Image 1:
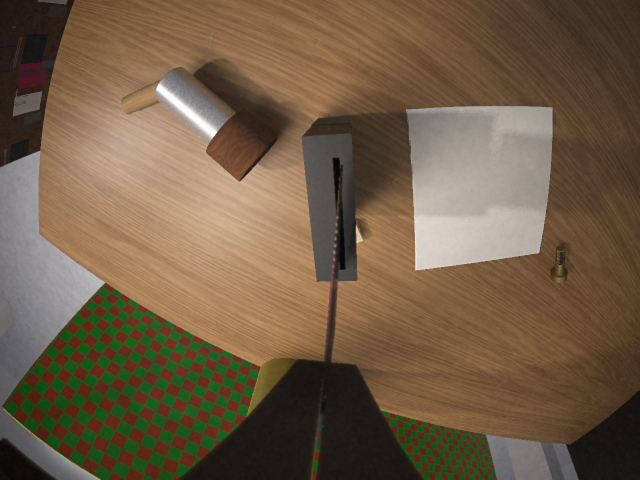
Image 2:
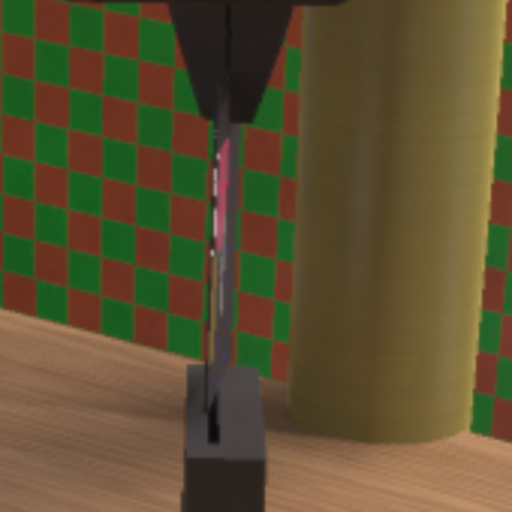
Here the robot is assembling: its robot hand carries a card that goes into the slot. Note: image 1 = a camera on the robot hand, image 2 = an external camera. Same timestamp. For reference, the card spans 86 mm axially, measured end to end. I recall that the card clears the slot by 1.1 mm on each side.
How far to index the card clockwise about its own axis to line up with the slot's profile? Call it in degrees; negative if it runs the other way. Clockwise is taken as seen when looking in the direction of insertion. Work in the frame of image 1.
-8
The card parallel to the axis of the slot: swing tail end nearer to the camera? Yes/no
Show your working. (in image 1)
If it were straight, the card would be seen about 25° from end-on
It's seen about 28° from end-on
Its tail end leans 28 - 25 = 3° further from the camera, so its tip points nearer to the camera
Answer: Yes
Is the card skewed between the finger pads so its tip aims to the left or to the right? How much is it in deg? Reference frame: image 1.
Left, 1°
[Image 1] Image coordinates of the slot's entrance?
[339, 218]
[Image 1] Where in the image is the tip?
[336, 224]
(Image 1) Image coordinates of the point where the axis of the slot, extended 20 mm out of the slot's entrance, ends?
[338, 238]
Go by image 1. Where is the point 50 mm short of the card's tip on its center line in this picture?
[331, 301]
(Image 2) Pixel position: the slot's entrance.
[212, 407]
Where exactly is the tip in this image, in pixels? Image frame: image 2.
[217, 385]
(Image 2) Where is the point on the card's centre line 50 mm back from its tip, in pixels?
[224, 208]
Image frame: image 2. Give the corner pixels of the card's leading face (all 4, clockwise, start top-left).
[227, 360], [230, 360], [207, 413], [204, 413]
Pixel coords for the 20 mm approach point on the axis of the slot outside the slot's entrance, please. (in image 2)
[215, 339]
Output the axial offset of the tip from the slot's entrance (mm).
6.4 mm
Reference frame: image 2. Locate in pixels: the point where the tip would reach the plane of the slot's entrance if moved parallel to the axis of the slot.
[217, 407]
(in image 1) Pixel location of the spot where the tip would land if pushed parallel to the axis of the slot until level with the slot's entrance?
[337, 218]
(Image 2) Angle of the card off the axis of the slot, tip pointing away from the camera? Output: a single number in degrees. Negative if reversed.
-3
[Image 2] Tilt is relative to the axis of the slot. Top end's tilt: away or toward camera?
away
